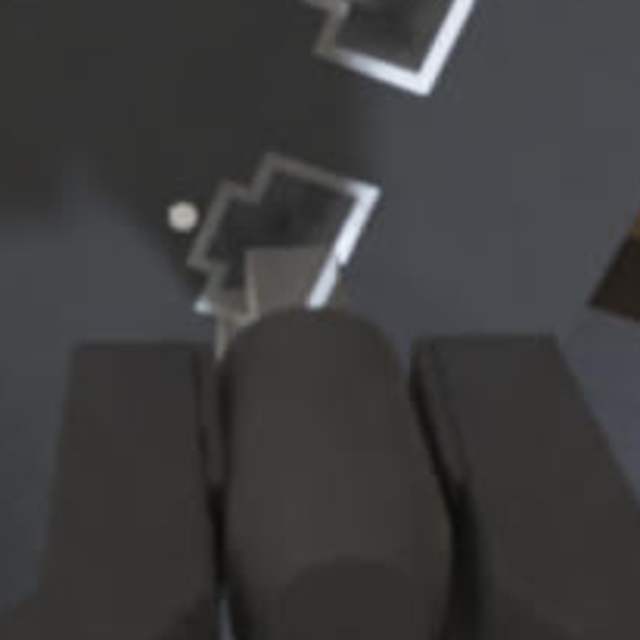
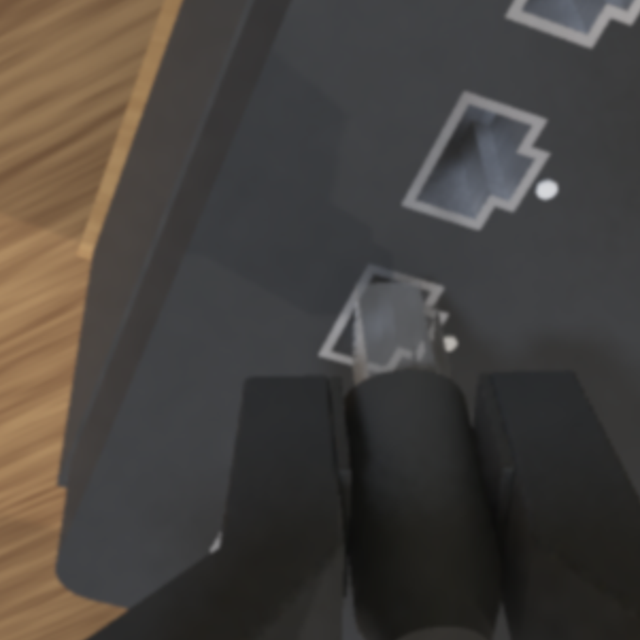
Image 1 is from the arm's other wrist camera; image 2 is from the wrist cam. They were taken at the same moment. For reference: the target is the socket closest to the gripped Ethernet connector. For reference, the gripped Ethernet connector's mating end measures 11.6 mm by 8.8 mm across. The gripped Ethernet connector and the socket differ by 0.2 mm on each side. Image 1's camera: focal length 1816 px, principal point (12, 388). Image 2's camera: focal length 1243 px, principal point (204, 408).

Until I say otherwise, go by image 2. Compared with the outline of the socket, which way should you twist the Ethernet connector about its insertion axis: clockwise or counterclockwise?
Twist it clockwise.

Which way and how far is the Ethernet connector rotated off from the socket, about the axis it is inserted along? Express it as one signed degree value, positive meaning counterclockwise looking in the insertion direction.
+22°

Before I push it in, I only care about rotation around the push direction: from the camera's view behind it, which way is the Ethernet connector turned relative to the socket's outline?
Counterclockwise

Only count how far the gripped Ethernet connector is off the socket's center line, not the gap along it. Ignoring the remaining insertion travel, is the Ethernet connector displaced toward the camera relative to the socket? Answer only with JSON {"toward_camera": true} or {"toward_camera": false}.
{"toward_camera": true}

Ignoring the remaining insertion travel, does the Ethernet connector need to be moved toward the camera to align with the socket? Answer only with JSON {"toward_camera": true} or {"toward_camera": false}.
{"toward_camera": false}

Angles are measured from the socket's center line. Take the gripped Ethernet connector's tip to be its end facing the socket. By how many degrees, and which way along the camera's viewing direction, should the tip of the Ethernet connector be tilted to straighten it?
3° away from the camera

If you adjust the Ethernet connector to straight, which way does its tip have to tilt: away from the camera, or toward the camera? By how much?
Away from the camera, 3 degrees
